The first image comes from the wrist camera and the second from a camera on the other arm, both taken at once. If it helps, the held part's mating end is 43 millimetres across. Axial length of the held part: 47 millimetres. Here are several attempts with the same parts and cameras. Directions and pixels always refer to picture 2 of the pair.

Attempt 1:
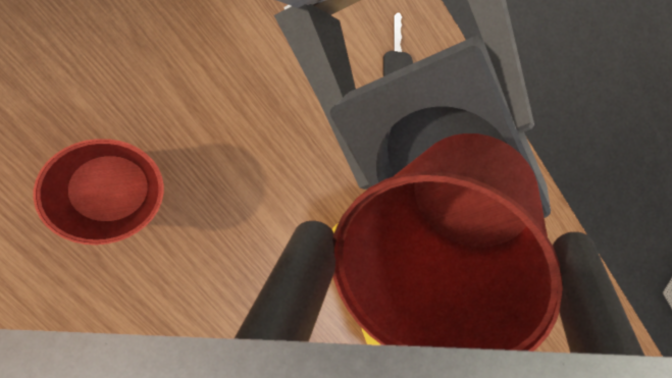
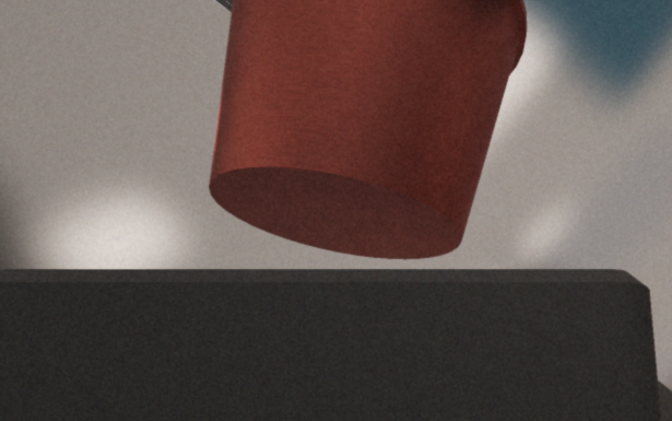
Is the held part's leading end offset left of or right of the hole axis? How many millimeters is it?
12.2 mm left
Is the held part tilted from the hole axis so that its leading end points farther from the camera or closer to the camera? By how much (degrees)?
4° farther
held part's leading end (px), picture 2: (344, 223)

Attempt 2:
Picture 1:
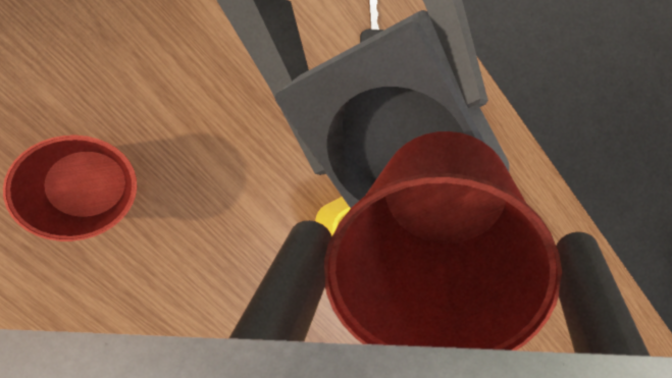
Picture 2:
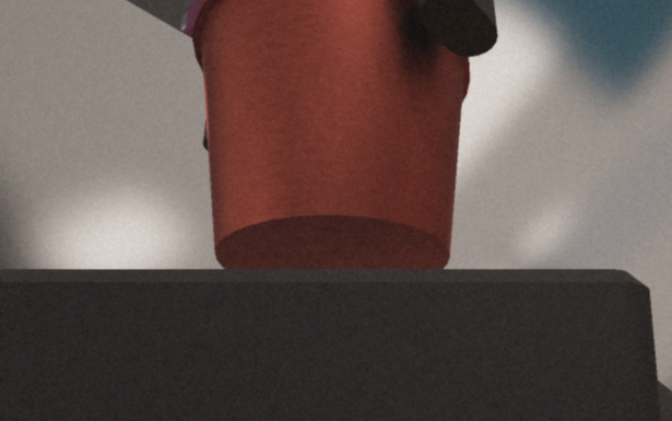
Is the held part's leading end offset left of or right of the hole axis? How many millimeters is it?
12.6 mm left
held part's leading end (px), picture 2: (341, 261)

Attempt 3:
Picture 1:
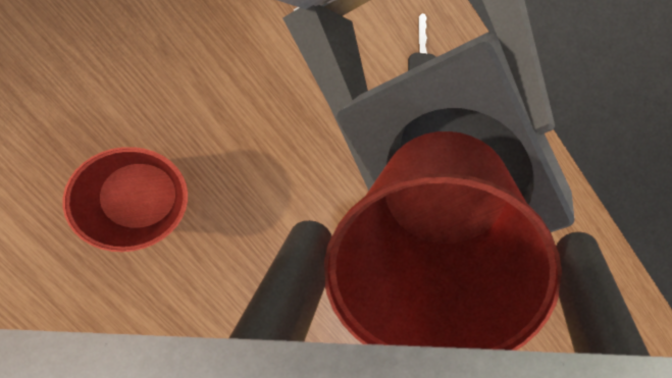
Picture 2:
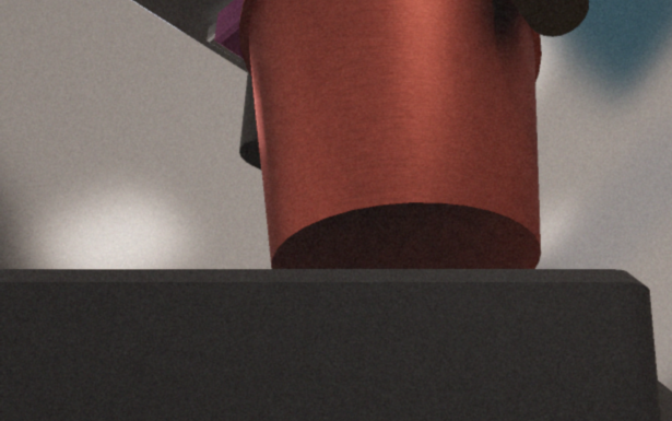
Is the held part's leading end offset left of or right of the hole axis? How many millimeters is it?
0.5 mm right
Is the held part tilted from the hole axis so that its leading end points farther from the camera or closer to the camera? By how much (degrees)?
7° closer
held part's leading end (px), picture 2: (414, 271)

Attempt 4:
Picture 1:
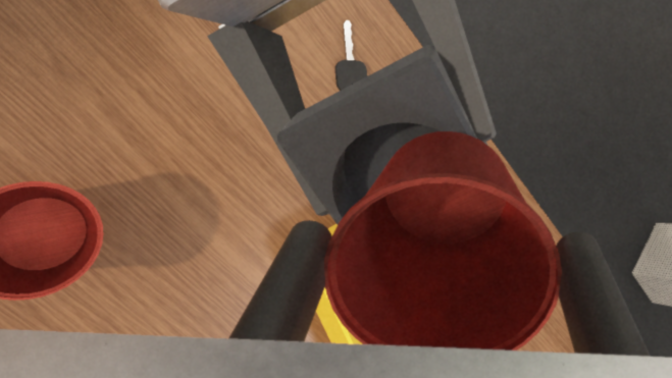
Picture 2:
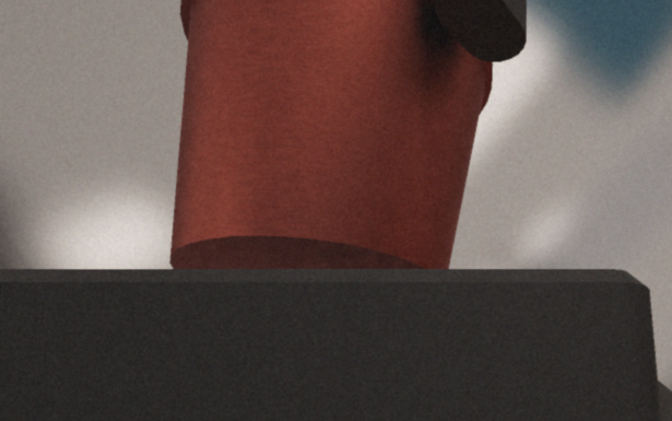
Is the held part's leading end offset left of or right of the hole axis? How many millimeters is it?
14.9 mm left
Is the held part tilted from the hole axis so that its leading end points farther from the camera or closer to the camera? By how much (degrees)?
0°
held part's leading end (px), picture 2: (318, 283)

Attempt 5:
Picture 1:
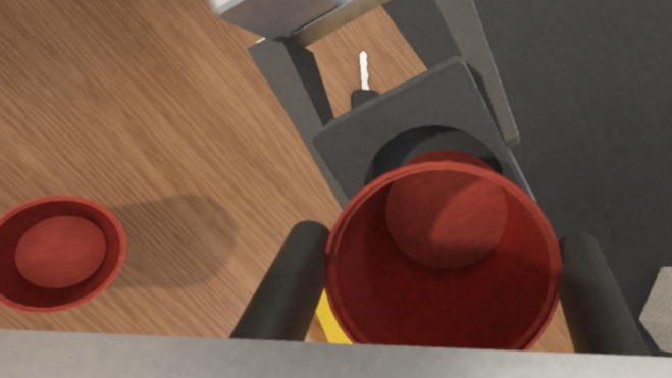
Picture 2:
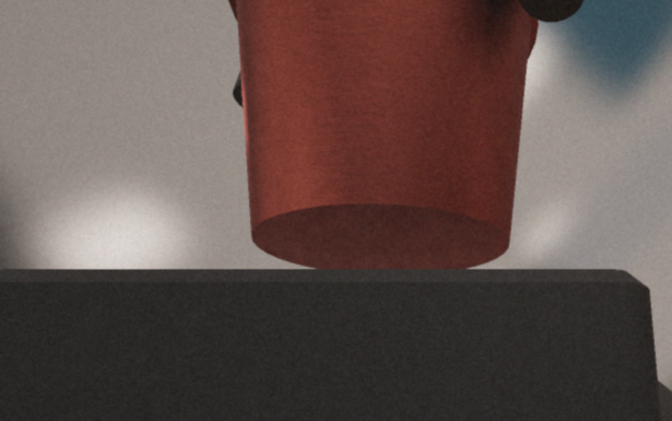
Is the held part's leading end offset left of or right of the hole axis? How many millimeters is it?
4.2 mm left
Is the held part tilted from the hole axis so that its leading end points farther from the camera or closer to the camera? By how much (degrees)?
4° farther
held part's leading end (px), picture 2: (388, 247)

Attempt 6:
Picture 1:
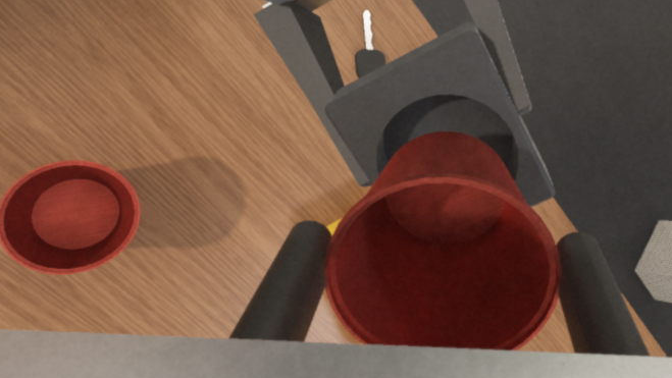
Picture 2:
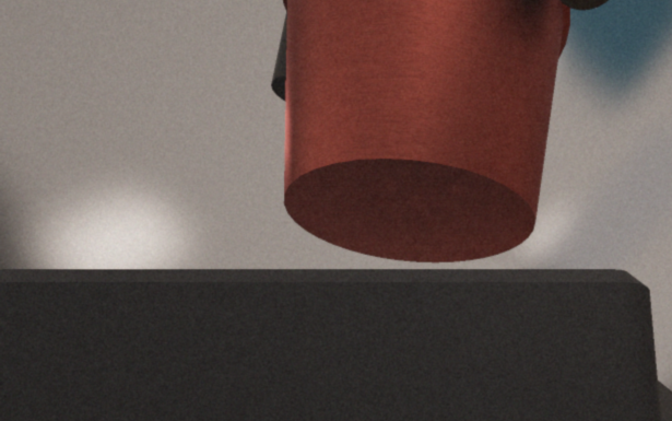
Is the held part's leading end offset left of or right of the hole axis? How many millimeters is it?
0.0 mm
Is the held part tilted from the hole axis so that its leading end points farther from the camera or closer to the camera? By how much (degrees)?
0°
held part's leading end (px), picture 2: (415, 222)
